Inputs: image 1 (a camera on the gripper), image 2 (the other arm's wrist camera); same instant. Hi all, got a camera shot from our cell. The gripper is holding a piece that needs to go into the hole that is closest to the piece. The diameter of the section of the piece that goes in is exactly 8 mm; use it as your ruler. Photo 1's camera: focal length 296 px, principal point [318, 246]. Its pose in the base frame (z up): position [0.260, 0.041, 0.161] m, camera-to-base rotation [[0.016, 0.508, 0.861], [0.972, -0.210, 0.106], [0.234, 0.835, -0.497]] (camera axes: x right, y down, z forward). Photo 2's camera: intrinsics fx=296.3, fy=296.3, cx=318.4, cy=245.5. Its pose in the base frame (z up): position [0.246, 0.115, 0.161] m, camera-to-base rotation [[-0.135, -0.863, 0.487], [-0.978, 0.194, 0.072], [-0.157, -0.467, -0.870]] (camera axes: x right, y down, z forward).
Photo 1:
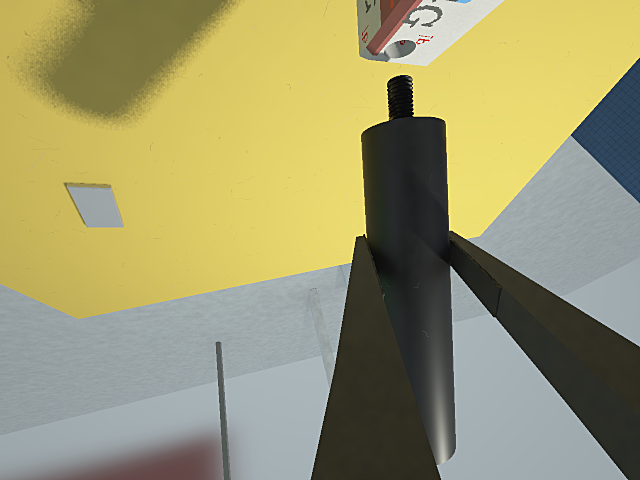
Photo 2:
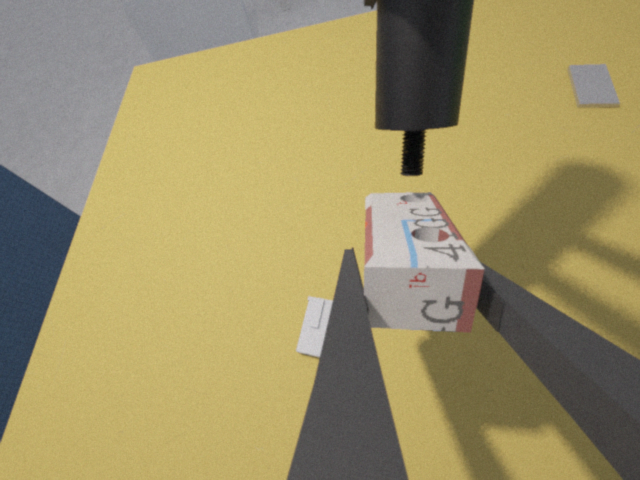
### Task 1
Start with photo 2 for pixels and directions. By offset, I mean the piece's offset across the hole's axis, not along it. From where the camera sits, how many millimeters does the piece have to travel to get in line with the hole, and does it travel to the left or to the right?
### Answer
1 mm, to the right
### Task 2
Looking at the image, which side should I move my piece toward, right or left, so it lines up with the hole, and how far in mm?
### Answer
Right, 1 mm
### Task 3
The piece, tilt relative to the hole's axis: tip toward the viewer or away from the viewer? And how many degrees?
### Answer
0°
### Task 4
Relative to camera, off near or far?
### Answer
Far
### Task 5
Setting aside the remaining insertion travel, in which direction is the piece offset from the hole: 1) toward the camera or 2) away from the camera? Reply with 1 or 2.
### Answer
2
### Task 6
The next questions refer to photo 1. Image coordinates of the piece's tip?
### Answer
[399, 80]
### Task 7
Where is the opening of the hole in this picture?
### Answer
[399, 49]
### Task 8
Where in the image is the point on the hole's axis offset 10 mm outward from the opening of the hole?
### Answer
[401, 83]
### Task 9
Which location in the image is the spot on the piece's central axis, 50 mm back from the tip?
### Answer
[406, 239]
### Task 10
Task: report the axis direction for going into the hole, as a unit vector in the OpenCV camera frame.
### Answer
[-0.06, -1.00, -0.07]
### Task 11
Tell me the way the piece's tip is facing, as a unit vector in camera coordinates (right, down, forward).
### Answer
[-0.06, -1.00, -0.07]
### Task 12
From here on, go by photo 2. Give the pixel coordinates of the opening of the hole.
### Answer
[413, 198]
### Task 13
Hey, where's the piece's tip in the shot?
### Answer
[411, 174]
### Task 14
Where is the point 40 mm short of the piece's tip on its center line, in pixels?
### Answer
[421, 35]
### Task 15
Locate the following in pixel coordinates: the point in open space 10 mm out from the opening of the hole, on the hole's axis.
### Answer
[415, 169]
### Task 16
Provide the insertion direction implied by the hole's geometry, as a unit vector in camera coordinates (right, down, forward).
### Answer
[0.07, 0.89, 0.44]
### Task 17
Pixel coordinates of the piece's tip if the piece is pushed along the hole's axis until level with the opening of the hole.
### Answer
[409, 196]
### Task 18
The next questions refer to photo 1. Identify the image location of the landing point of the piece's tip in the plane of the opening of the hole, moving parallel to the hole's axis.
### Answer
[398, 54]
